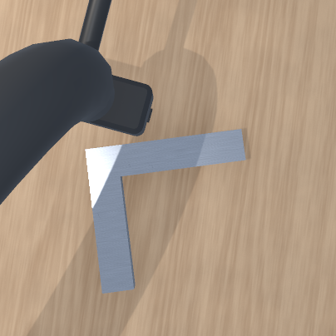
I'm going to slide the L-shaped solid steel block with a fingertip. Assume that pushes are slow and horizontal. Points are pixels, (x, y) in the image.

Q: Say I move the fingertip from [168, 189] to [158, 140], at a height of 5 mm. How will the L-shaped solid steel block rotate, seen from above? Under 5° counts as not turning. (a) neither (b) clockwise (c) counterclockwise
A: c
